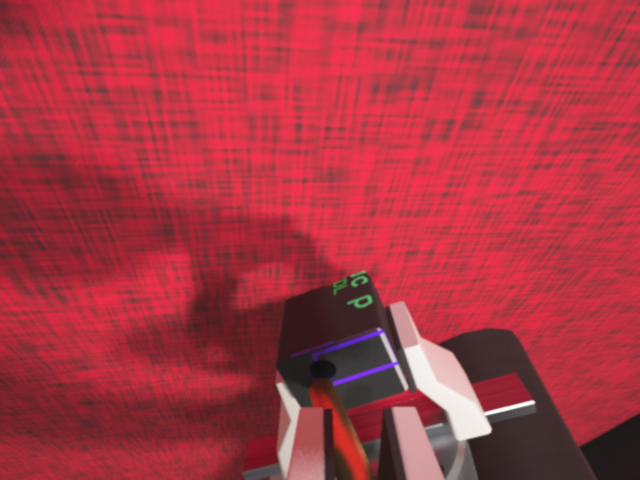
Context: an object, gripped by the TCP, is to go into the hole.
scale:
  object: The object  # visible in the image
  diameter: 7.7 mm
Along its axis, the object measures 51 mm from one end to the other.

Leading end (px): (322, 390)
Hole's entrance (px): (322, 370)
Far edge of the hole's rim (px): (322, 381)
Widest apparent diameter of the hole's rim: 28 px
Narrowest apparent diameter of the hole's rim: 22 px
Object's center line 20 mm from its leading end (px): (340, 438)
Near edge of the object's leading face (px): (321, 378)
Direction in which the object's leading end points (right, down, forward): [-0.21, -0.18, 0.96]
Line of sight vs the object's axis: 35°
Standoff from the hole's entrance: 4 mm
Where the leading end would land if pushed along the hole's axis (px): (322, 380)
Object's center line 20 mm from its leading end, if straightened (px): (323, 455)
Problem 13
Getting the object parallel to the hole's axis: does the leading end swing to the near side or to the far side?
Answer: Near side
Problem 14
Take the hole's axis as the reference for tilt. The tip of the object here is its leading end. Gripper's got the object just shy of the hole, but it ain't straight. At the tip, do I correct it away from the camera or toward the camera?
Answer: Toward
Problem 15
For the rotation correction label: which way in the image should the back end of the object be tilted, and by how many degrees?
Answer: Left, 12°
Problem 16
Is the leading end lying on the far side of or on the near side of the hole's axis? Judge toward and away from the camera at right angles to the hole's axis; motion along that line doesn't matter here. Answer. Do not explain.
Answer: Far side
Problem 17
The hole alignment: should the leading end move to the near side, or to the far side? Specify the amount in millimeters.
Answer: 4 mm to the near side
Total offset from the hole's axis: 4 mm
